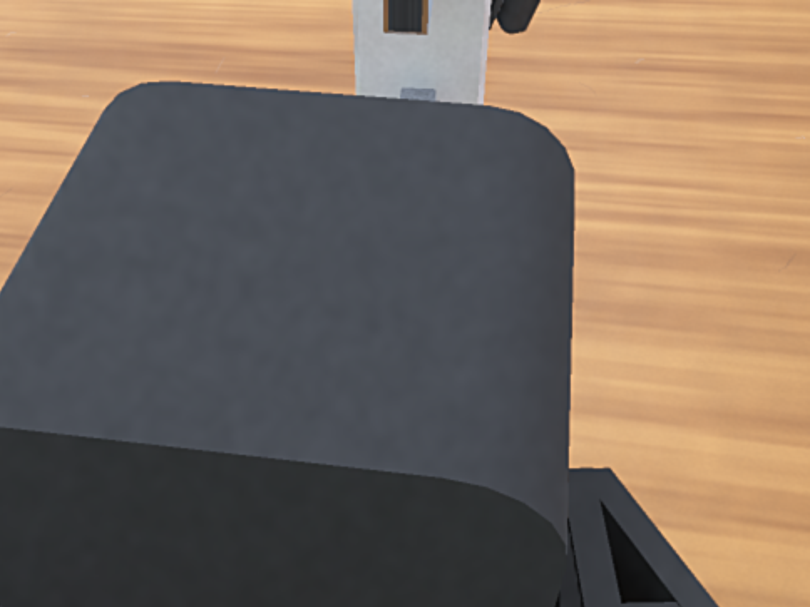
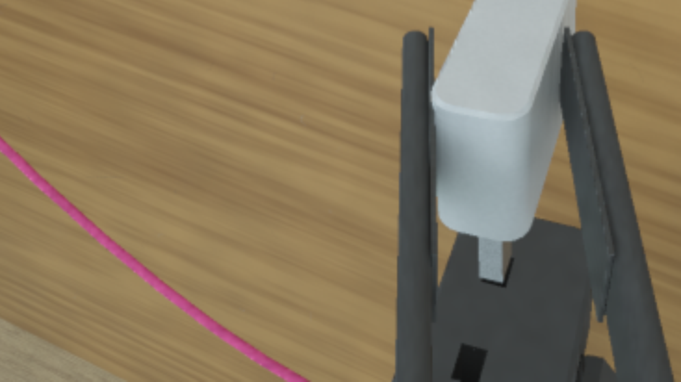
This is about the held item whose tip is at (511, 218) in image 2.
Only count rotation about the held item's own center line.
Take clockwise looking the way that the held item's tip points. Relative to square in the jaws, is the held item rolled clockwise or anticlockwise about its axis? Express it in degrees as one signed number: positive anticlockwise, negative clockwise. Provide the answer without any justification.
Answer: -19

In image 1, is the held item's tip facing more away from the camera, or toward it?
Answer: toward

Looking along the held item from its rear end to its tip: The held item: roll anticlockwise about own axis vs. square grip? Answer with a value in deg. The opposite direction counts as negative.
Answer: -19

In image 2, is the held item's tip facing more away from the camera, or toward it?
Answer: away

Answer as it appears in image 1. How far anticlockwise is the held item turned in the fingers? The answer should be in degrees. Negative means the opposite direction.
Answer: 19
